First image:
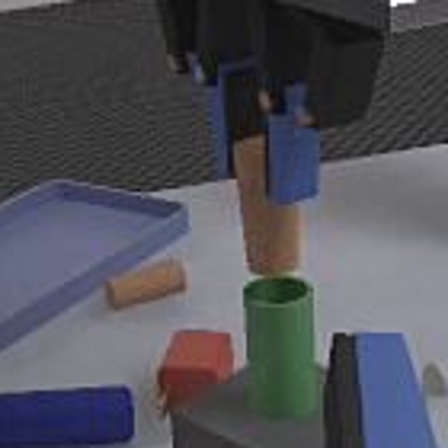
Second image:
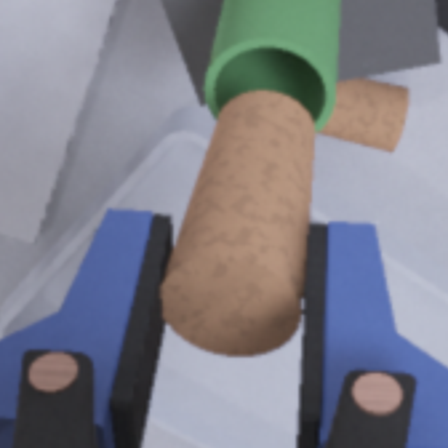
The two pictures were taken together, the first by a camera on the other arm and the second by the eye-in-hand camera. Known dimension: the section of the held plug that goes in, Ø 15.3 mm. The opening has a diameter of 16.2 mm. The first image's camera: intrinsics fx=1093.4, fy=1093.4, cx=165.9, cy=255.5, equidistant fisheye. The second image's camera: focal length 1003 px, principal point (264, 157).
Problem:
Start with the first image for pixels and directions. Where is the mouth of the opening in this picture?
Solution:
(278, 290)

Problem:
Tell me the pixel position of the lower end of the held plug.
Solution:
(273, 265)

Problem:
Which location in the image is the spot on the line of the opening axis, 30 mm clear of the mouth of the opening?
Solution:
(272, 185)

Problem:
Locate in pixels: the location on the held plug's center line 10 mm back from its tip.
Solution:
(270, 230)

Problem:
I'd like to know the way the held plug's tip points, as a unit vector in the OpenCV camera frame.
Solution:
[0.10, 0.92, 0.38]

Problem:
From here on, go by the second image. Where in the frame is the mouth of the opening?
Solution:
(269, 95)

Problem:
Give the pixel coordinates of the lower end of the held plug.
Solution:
(265, 132)

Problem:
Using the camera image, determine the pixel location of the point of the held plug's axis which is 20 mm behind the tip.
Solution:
(246, 228)

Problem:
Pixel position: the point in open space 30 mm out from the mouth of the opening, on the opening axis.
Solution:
(250, 236)

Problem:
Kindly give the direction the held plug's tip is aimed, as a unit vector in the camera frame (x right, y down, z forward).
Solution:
[0.12, -0.61, 0.78]

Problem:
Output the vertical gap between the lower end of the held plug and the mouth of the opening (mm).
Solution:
7.5 mm

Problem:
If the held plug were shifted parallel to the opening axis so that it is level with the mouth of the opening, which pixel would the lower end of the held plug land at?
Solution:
(270, 101)

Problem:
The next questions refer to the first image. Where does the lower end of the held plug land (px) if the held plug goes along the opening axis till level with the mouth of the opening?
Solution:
(274, 291)

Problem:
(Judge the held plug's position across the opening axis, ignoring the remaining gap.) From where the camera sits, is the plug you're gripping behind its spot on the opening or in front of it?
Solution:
In front

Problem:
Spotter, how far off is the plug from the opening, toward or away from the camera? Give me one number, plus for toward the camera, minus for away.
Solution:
+0.6 mm

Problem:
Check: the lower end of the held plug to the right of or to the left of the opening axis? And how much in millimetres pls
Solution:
Left, 0.9 mm

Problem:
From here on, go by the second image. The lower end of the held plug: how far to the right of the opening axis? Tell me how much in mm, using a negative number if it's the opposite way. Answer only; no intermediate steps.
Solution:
0.2
